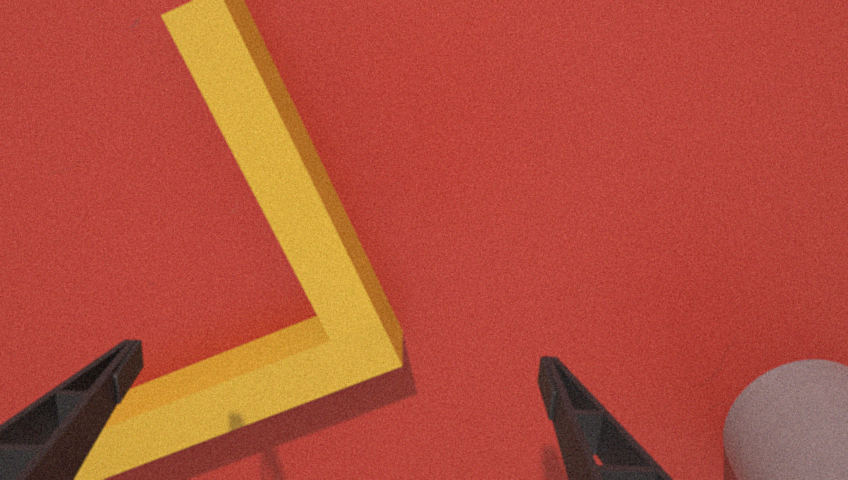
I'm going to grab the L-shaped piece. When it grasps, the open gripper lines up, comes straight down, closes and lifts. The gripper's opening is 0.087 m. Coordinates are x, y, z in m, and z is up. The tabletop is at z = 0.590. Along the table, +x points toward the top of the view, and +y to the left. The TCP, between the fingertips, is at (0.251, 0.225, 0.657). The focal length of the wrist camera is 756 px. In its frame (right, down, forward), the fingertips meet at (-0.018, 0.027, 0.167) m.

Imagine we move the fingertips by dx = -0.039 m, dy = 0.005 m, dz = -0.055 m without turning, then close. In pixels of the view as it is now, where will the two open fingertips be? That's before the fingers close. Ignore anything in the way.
(203, 377) and (488, 388)

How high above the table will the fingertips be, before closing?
0.012 m

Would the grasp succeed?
No.
